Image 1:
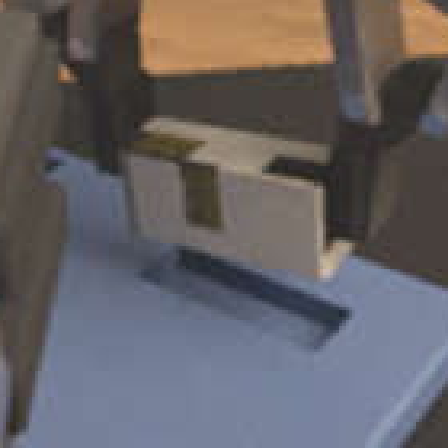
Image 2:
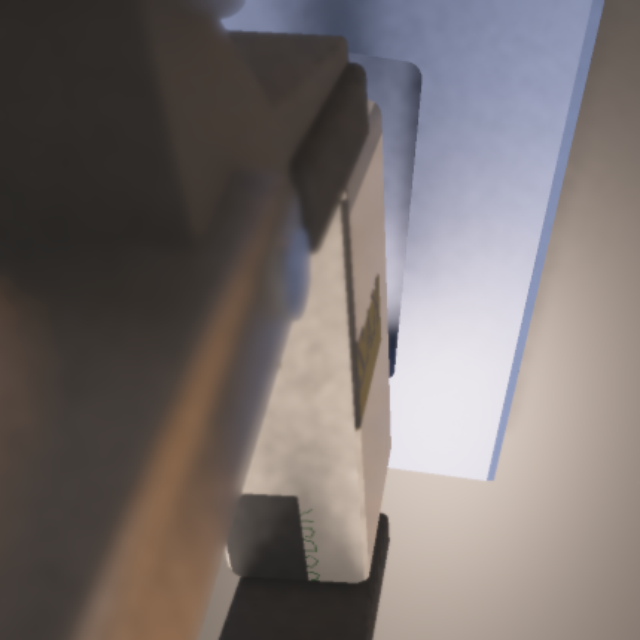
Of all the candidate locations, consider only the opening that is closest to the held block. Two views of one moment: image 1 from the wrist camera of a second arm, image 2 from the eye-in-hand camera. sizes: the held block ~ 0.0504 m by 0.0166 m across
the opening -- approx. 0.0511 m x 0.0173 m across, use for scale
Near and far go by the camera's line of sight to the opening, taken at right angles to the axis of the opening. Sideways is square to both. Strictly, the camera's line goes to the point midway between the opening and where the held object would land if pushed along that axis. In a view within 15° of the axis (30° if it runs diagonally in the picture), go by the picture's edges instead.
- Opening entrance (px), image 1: [241, 293]
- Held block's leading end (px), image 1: [238, 238]
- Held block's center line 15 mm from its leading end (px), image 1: [233, 180]
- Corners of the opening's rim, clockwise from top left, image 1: [133, 276], [177, 241], [355, 311], [316, 354]
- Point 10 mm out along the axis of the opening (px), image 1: [239, 258]
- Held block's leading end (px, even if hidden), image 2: [321, 300]
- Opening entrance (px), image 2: [345, 237]
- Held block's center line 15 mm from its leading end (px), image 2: [293, 371]
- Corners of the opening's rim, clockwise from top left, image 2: [280, 42], [423, 63], [393, 380], [288, 366]
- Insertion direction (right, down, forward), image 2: [0.06, -0.62, 0.79]
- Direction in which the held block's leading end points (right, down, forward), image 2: [0.04, -0.57, 0.82]
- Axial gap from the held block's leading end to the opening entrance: 15.7 mm
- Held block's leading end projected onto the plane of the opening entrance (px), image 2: [344, 237]
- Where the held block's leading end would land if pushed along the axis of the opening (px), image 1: [240, 293]

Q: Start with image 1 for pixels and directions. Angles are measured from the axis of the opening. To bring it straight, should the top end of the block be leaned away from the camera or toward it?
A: Lean it 3 degrees toward the camera.

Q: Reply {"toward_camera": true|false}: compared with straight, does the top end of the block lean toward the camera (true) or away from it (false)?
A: {"toward_camera": false}

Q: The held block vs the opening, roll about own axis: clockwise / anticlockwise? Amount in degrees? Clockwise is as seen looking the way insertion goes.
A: 6° anticlockwise

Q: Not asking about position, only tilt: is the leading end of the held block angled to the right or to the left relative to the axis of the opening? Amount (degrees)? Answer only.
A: 3° right

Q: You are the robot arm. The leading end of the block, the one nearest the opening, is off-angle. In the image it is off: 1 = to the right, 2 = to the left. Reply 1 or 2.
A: 1
